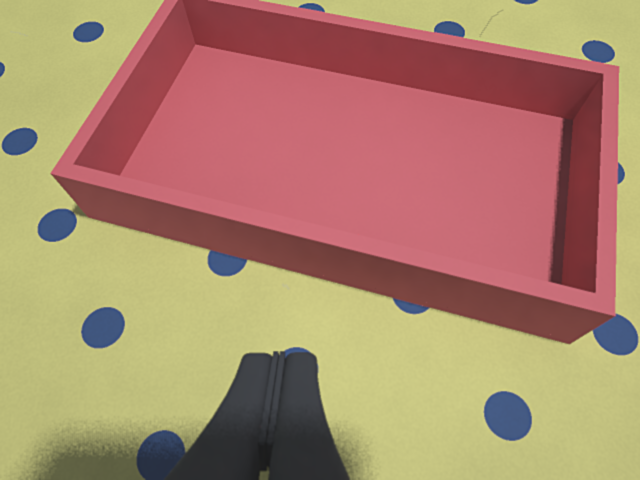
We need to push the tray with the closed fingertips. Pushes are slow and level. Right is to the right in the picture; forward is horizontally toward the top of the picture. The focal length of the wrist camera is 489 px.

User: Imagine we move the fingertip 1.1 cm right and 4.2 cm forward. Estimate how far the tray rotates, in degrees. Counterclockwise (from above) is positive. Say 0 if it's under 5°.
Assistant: 0

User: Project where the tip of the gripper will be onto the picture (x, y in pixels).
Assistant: (327, 195)

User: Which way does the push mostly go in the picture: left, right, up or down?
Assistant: up

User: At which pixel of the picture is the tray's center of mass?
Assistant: (348, 152)

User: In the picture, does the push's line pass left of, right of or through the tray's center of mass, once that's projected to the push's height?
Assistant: Through it

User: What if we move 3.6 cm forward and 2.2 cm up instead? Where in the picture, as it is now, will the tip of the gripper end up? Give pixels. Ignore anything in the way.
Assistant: (276, 161)
